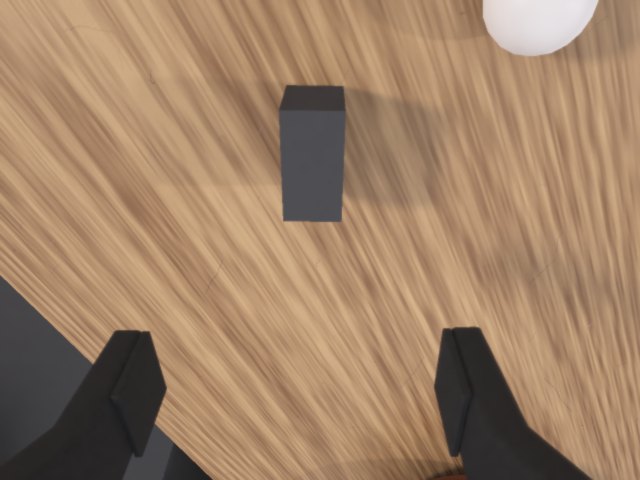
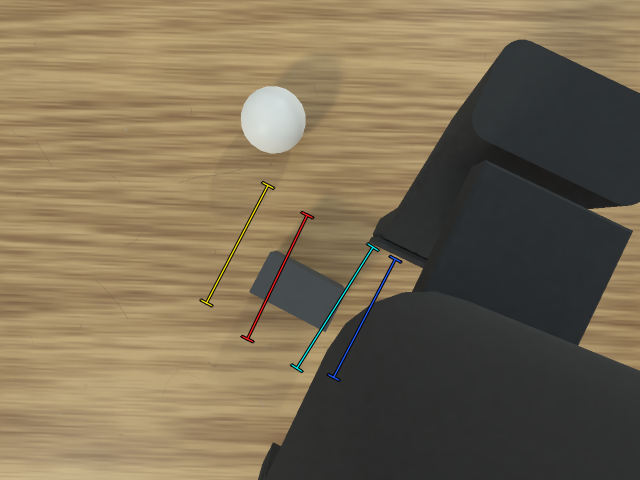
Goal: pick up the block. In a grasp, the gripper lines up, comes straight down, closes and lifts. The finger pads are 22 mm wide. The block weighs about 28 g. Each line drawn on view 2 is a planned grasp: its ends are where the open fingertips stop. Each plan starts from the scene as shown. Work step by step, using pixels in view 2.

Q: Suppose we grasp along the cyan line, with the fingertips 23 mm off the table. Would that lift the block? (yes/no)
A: Open fingertips: (296, 368) and (372, 247)
Way in: clear.
The fingers overlap it by 10 mm from their tips.
Width at the pads: 22 mm
Once gripped, the pads press on it head-on.
Weight: about 28 g
Center of mass: (299, 288), 17 mm horizontally from the middle of where it's gripped
The pads can hold that.
Answer: yes

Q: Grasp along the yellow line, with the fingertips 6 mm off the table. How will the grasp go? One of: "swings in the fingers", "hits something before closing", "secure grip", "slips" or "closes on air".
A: Open fingertips: (206, 302) and (268, 185)
Way in: clear.
Between the pads: nothing. They close 10 mm to the side of it.
Answer: closes on air

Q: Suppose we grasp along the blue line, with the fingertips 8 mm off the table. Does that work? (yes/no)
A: Open fingertips: (333, 377) and (395, 259)
Way in: clear.
Between the pads: nothing. They close 7 mm to the side of it.
Answer: no
